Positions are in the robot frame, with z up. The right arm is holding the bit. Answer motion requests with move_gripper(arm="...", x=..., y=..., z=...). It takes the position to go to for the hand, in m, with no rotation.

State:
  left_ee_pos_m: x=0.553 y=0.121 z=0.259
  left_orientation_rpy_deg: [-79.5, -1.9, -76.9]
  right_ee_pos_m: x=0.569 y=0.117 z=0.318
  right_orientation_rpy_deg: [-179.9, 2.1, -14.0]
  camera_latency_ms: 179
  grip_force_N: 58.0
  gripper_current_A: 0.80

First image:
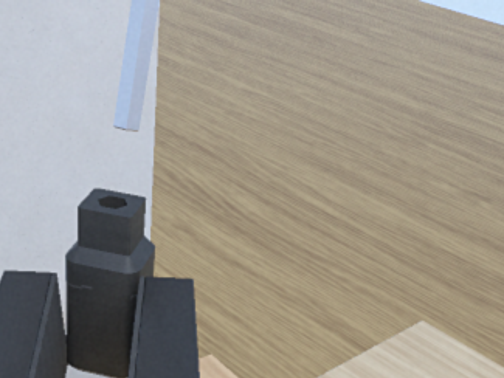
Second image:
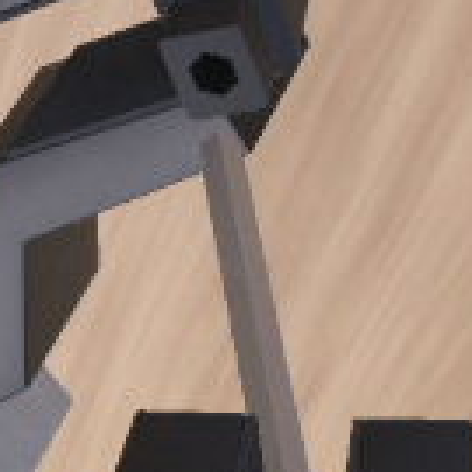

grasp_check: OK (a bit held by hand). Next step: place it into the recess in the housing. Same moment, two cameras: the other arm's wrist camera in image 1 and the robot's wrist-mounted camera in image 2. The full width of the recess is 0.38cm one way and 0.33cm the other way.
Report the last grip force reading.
58.0 N
